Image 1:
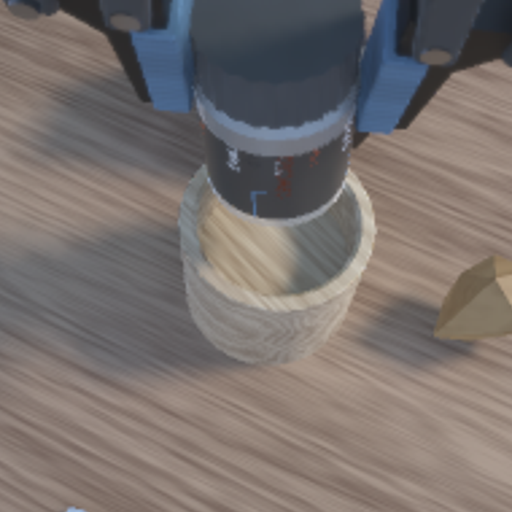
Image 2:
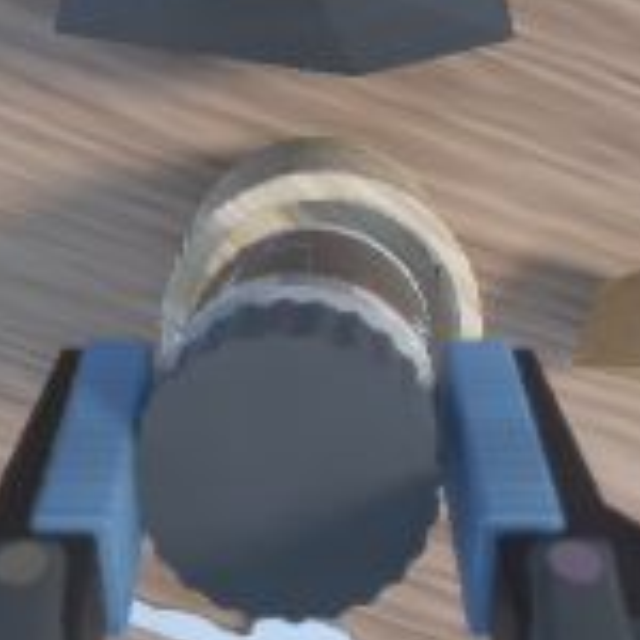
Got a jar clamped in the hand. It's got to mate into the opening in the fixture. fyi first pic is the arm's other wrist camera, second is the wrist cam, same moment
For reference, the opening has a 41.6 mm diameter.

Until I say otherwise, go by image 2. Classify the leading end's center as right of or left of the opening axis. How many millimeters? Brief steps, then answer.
Leading end at [313, 333], opening at [321, 330]
Gap along the axis ≈ 14.7 mm
Pushed straight in, it lands at [312, 303]
Its miss has a component of 7.7 px left
Scale that way ≈ 6.37 px/mm
Offset = 7.7 / 6.37 = 1.2 mm
=> Left, 1.2 mm

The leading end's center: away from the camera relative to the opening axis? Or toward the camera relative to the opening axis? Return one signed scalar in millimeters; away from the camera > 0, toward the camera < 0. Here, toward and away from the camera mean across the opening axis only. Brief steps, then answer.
Image 2: leading end at [313, 333], opening at [321, 330]
Image 1: leading end at [277, 171], opening at [277, 218]
Let g be the gap along the axis, d the offset away from image 2's camera, and s the offset to the right in image 2
s ≈ -1.2 mm
In image 2 it looks 0.3 mm out along the axis: 0.31 g + 0.95 d + 0.01 s = 0.3
In image 1 it looks 11.2 mm out along the axis: 0.5 g - 0.86 d + 0.09 s = 11.2
Solving: g = 14.8 mm, d = -4.5 mm
=> -4.5

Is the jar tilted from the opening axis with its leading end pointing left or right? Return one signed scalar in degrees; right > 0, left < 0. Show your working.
Leading end at [313, 333]
30 mm back along its center line: [298, 413]
If it were straight, that would be at [317, 413]
The difference has a component of 19.2 px left
At about 8.63 px/mm, that's 19.2 / 8.63 = 2.2 mm
Its back end leans asin(2.2 / 30) = 4° that way, so its leading end points right
=> 4
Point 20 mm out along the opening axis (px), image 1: [283, 175]
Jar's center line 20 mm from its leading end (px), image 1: [277, 118]
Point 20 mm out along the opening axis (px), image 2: [324, 374]
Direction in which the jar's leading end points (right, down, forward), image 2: [0.06, -0.22, 0.97]
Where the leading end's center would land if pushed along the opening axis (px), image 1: [273, 203]

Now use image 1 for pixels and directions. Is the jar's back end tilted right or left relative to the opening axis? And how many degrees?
Left, 4°

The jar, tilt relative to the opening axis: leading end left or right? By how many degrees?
Right, 4°
